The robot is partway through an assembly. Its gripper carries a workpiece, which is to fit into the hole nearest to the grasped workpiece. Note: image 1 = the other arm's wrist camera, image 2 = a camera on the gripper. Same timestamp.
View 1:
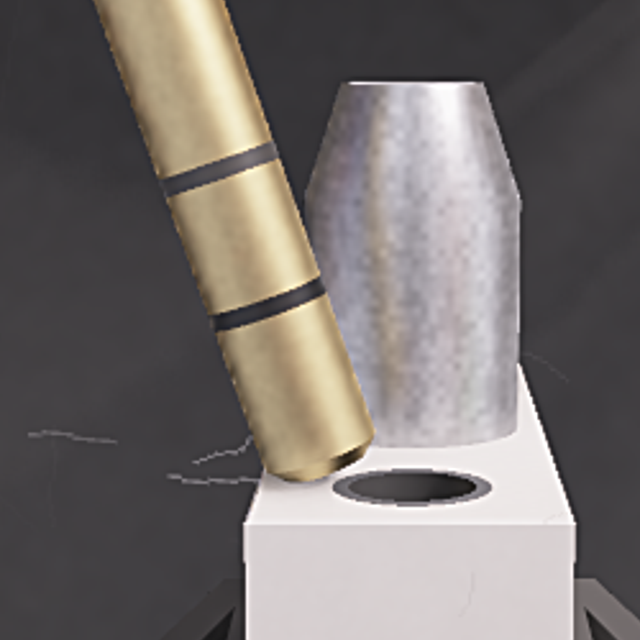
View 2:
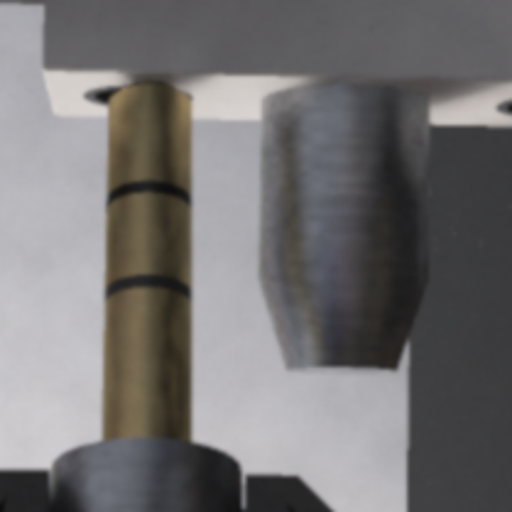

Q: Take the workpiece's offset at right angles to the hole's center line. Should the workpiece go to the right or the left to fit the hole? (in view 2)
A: It should go to the left.

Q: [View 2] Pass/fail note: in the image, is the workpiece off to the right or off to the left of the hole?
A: Off to the right

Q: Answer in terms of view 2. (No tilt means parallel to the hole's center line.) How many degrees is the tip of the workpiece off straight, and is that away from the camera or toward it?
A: 19°, away from the camera

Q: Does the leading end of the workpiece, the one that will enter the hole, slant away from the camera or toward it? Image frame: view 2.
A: away

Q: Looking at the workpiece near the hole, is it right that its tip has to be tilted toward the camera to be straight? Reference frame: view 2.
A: Yes

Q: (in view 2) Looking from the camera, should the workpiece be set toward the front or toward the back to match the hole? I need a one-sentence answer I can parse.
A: It should be set toward the back.

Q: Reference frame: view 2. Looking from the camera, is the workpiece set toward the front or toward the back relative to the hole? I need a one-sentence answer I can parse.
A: It is set toward the front.

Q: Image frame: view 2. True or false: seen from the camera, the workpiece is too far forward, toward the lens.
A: True
